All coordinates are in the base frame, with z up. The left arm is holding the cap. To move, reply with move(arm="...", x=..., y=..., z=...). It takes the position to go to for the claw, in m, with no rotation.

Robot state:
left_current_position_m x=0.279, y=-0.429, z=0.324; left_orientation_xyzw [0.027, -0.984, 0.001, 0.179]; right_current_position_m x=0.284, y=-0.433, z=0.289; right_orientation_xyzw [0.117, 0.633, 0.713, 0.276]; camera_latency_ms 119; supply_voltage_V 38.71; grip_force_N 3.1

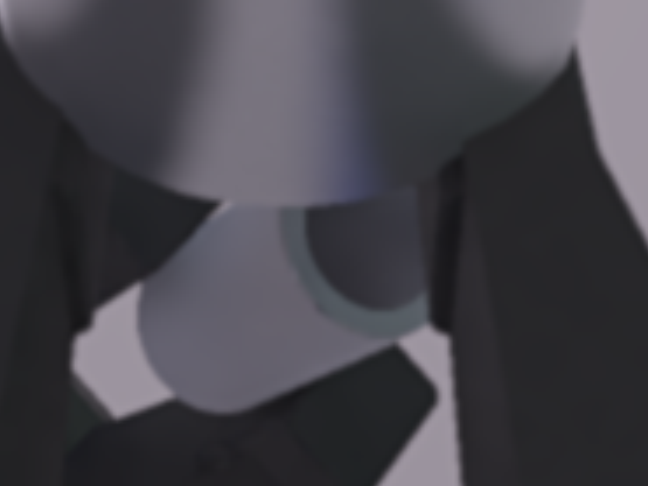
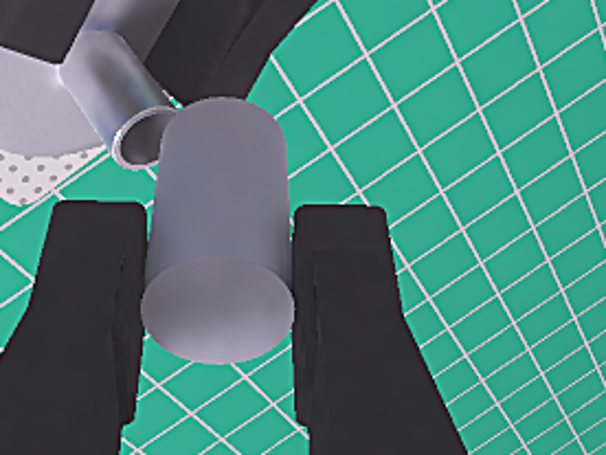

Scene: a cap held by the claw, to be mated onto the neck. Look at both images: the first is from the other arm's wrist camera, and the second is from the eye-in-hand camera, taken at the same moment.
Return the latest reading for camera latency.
119 ms
